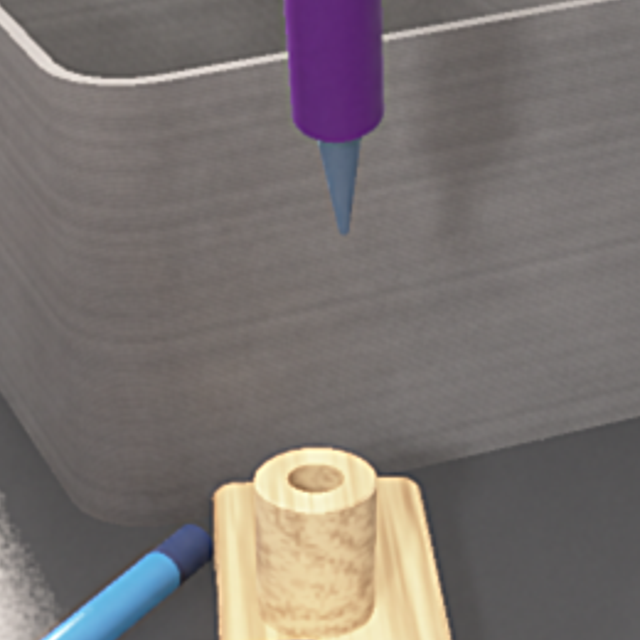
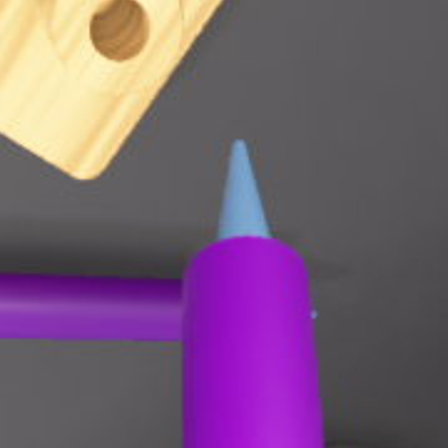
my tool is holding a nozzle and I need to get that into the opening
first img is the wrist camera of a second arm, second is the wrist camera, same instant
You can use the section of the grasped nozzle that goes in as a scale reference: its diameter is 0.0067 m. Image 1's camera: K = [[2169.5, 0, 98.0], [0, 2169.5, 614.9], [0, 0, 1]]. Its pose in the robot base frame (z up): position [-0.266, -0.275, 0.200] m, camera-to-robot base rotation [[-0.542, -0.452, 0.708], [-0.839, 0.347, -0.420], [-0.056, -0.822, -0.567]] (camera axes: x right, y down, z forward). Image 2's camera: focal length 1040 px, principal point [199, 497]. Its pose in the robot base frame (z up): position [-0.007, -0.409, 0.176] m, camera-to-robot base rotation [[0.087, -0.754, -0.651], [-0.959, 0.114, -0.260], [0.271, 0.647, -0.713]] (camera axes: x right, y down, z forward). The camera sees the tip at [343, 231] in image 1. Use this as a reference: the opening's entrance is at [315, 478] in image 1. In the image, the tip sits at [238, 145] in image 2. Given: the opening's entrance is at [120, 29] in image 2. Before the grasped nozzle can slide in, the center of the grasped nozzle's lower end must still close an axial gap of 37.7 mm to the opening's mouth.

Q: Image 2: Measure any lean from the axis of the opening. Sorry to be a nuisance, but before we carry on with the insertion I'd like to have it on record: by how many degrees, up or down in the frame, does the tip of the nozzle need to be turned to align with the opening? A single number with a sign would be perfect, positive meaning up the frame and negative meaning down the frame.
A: -12°

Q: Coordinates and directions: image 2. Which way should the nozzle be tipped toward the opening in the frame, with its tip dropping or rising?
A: dropping

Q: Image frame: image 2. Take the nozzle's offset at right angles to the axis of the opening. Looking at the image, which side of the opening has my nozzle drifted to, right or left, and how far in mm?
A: Right, 4.6 mm

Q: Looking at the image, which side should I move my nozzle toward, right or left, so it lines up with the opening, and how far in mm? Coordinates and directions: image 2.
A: Left, 4.6 mm

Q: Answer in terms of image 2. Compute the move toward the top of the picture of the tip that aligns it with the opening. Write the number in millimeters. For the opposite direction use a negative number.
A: 0.6
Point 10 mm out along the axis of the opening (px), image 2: [137, 55]
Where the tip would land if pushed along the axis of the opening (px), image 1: [341, 468]
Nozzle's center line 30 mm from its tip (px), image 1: [335, 58]
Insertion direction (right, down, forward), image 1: [0.06, 0.82, 0.57]
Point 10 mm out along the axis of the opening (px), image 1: [315, 418]
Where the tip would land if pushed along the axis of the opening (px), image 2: [154, 30]

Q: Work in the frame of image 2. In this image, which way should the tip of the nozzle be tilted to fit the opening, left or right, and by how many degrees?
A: Left, 15 degrees

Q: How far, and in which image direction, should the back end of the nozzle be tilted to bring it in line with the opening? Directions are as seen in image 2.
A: 15° to the right
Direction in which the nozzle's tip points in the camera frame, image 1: [0.13, 0.58, 0.80]
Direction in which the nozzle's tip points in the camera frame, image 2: [-0.01, -0.81, 0.58]

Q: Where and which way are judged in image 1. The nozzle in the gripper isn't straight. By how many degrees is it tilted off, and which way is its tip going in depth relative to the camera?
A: 19°, tip away from the camera

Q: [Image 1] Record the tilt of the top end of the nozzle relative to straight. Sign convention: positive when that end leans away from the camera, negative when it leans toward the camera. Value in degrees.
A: -19°
